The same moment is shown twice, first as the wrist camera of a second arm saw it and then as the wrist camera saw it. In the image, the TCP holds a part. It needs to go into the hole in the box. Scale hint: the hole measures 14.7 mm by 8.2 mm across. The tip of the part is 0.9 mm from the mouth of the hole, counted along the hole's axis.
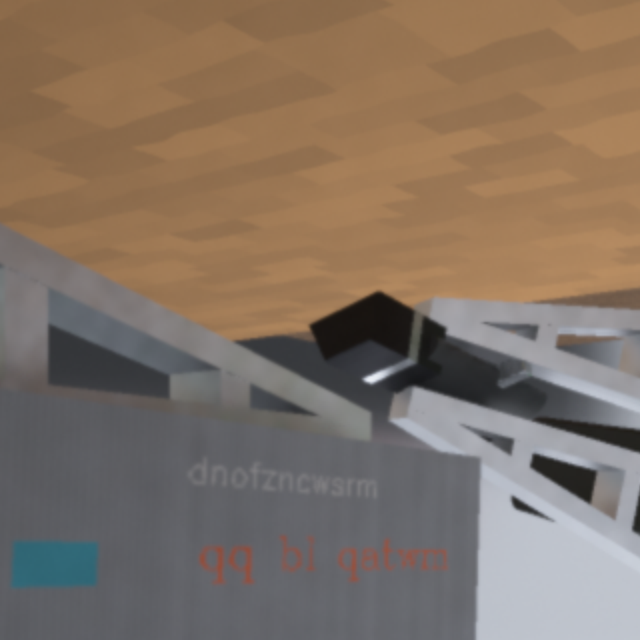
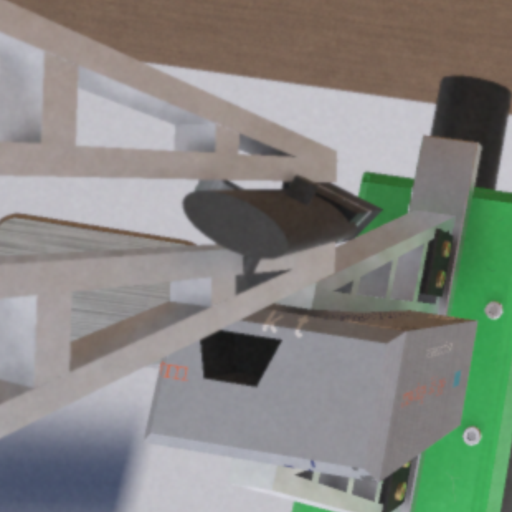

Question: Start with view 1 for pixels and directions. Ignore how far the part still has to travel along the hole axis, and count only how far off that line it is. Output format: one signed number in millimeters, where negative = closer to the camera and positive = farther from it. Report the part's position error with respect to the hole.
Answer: 17
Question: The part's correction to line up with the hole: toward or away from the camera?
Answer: Toward
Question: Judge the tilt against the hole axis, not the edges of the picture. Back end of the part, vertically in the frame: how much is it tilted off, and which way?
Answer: 9°, down
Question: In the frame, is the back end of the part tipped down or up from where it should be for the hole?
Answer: down
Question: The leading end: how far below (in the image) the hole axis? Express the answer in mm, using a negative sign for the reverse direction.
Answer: -24
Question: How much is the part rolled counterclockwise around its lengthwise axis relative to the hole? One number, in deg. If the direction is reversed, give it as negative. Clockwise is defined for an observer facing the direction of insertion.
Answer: -19
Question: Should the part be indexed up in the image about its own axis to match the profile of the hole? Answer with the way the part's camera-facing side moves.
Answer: no
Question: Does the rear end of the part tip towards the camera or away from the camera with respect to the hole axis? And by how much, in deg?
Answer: 2° away
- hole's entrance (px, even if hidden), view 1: (407, 527)
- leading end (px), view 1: (344, 329)
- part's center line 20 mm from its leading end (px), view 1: (441, 376)
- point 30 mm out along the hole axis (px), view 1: (552, 533)
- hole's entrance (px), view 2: (235, 357)
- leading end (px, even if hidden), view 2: (342, 210)
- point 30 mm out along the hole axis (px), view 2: (118, 375)
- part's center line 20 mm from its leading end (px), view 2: (295, 216)
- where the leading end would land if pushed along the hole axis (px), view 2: (344, 210)
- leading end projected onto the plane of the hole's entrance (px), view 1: (339, 327)
